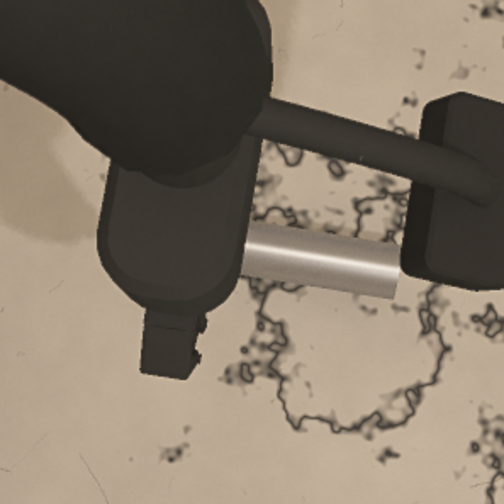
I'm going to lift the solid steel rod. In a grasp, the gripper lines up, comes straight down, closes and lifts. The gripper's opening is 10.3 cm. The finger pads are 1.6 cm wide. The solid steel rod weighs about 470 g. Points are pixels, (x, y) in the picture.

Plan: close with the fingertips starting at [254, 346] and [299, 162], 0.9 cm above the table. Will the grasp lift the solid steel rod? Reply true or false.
true
